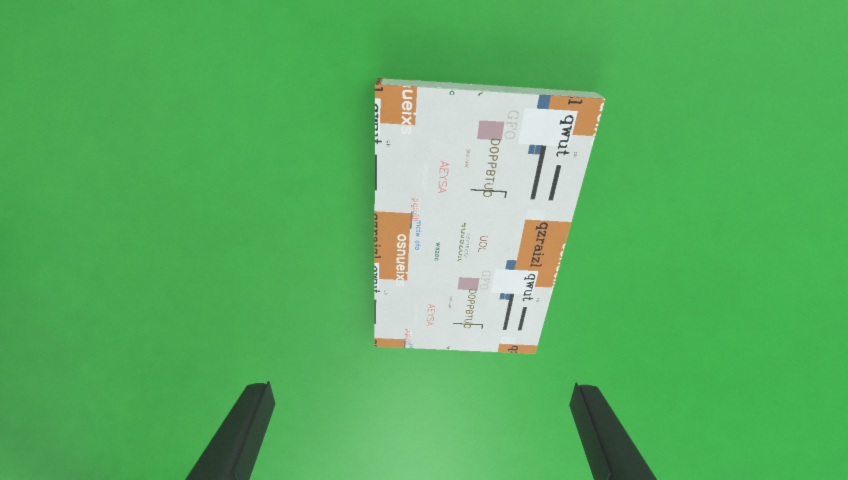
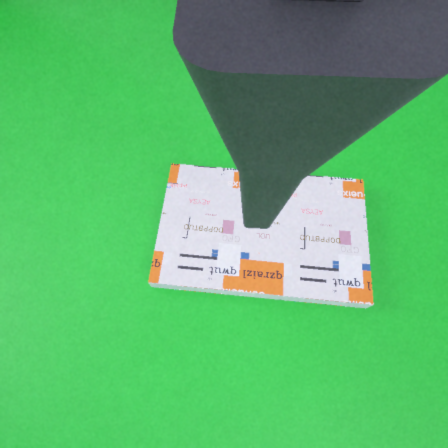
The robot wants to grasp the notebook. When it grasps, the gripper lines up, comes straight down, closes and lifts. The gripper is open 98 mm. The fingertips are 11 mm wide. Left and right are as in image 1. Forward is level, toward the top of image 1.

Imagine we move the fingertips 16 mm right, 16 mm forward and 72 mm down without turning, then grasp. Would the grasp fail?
Yes

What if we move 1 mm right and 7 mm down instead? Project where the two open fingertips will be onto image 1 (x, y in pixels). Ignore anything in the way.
(281, 375) and (568, 376)

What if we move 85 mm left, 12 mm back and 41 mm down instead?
(105, 330) and (337, 331)

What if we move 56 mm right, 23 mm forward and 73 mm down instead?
(438, 223) and (659, 224)

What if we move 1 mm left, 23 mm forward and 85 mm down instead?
(315, 208) and (525, 209)
